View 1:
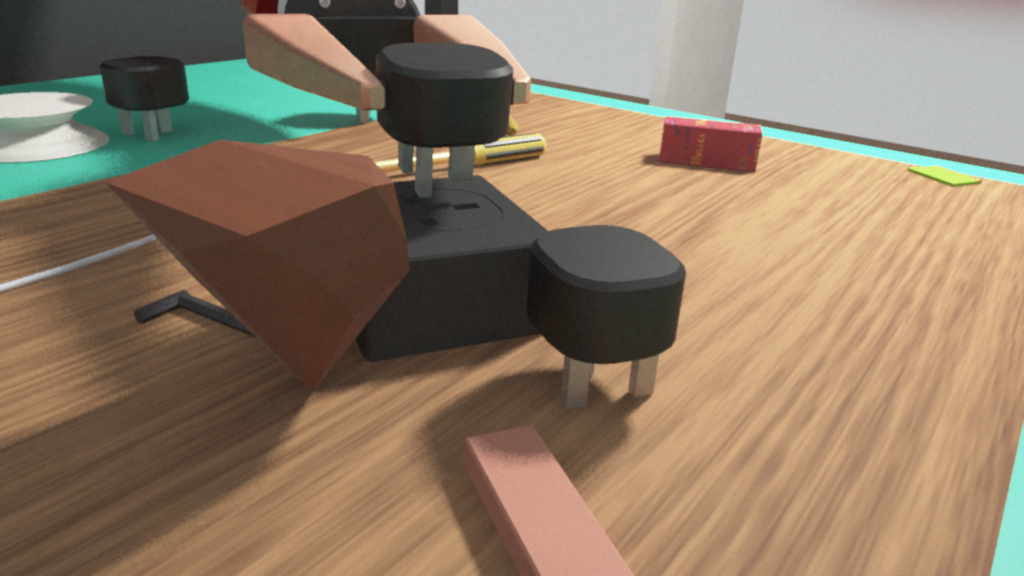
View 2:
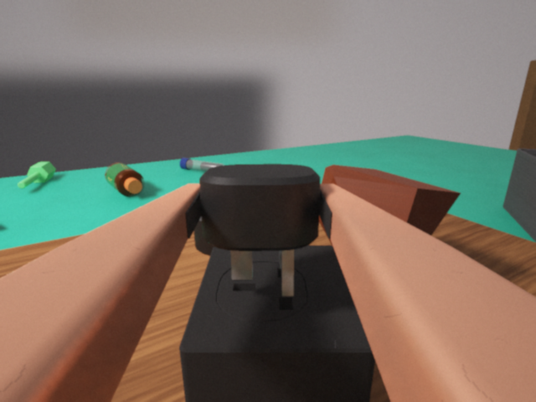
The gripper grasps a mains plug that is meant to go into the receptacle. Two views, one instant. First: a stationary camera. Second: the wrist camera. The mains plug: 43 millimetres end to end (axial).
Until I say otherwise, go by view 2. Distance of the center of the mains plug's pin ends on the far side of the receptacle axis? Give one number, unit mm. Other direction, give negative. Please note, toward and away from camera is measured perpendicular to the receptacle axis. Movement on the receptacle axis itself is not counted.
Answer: -6.5

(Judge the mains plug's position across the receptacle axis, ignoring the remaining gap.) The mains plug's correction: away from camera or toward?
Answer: Away from the camera.

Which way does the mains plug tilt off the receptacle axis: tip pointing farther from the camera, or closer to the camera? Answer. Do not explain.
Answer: closer

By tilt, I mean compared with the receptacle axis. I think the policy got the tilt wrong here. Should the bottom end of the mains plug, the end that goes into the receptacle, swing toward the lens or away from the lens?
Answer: away
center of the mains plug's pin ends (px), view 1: (440, 179)
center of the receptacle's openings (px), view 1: (445, 208)
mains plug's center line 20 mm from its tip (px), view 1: (442, 125)
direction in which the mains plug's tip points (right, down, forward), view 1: [-0.09, 0.86, 0.51]
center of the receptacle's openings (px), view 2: (262, 287)
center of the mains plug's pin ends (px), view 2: (261, 278)
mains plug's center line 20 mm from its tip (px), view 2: (261, 230)
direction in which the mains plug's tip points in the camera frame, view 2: [0.01, 0.97, 0.24]
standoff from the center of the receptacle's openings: 8.3 mm
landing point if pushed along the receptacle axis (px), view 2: (261, 296)
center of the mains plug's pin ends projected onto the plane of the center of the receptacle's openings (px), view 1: (440, 202)

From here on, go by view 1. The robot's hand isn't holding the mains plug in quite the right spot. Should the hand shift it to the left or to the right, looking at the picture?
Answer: It should shift it to the right.

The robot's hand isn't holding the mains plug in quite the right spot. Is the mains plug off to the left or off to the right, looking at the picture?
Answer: It's off to the left.

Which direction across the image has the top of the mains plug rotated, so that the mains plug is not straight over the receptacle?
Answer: Right

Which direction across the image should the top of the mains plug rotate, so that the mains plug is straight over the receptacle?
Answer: Left
